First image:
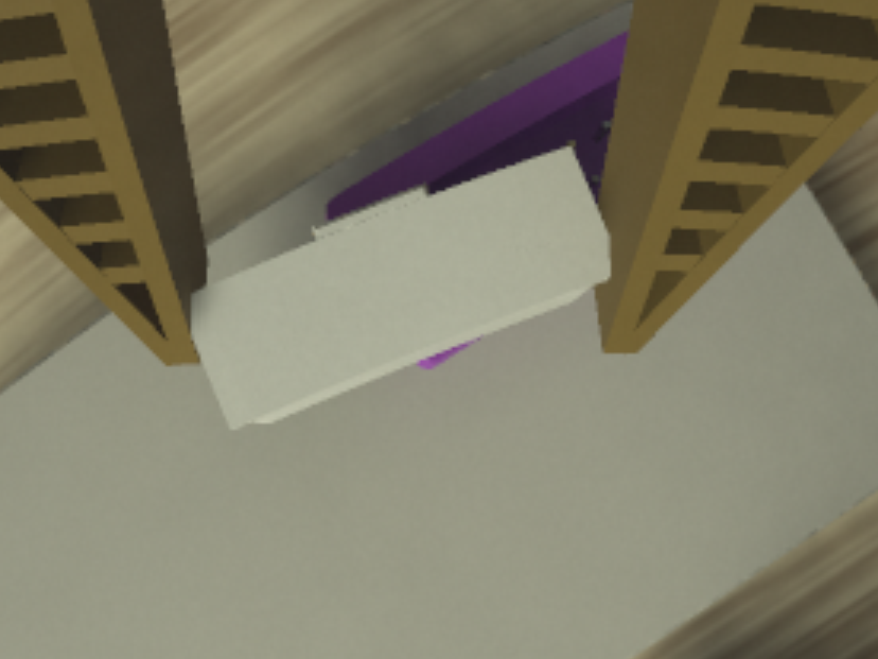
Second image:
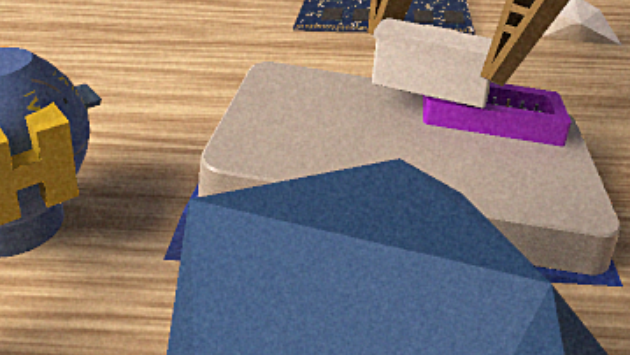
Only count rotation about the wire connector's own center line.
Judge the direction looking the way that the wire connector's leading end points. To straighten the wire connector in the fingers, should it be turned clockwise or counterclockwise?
Clockwise
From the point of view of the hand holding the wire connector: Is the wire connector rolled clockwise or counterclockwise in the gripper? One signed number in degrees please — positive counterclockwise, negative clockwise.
+21
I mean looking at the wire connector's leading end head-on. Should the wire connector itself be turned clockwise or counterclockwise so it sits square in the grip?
Counterclockwise
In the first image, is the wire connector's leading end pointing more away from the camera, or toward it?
Away
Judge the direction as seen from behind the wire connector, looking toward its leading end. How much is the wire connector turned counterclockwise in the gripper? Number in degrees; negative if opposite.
+21
